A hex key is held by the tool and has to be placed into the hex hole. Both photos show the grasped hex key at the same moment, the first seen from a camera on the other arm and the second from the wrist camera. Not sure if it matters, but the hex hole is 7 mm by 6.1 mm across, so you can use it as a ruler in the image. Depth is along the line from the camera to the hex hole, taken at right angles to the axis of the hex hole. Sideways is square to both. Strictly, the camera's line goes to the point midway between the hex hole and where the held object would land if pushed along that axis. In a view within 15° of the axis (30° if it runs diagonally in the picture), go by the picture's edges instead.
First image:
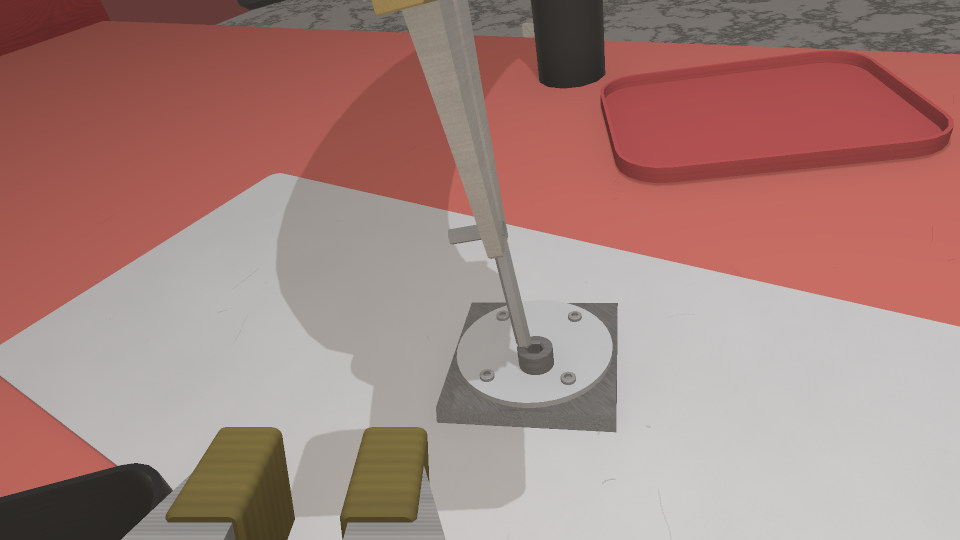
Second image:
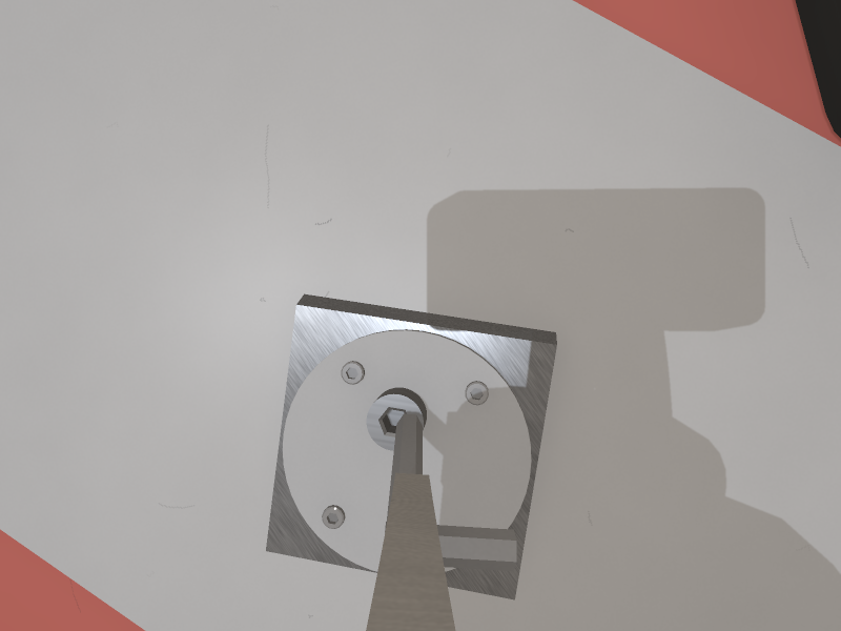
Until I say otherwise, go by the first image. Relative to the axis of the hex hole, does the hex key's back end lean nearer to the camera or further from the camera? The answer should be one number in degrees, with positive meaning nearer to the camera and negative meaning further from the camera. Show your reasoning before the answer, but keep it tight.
Tip at (524, 343)
30 mm back along its center line: (508, 280)
If it were straight, that would be at (516, 284)
The difference has a component of 5.6 px further from the camera
At about 1.42 px/mm, that's 5.6 / 1.42 = 3.9 mm
Its back end leans asin(3.9 / 30) = 7° that way, so its tip points nearer to the camera
Final answer: -7
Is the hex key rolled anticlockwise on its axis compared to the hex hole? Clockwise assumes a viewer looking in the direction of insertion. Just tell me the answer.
Yes
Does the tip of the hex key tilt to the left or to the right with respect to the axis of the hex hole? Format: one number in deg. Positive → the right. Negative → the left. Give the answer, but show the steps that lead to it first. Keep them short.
Tip at (524, 343)
30 mm back along its center line: (508, 280)
If it were straight, that would be at (516, 284)
The difference has a component of 7.6 px to the left
At about 2.54 px/mm, that's 7.6 / 2.54 = 3.0 mm
Its back end leans asin(3.0 / 30) = 6° that way, so its tip points to the right
Final answer: 6
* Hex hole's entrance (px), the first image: (534, 347)
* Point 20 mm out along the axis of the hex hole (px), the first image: (530, 309)
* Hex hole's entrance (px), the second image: (394, 422)
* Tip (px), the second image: (409, 424)
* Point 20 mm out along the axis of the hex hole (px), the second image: (381, 445)
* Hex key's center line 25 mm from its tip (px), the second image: (407, 468)
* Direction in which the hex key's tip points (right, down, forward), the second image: [0.00, -0.20, 0.98]
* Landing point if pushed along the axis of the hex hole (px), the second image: (410, 421)
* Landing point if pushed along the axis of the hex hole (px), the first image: (524, 348)
